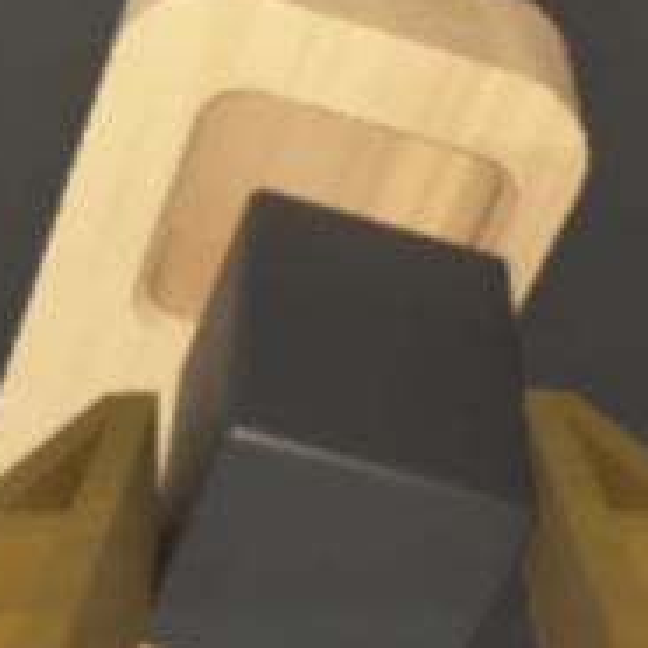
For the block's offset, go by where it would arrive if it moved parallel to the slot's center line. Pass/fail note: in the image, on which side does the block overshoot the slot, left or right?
Right

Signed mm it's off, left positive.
-2 mm

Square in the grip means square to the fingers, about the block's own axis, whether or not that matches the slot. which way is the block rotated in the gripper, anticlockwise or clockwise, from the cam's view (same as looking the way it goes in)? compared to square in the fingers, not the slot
clockwise
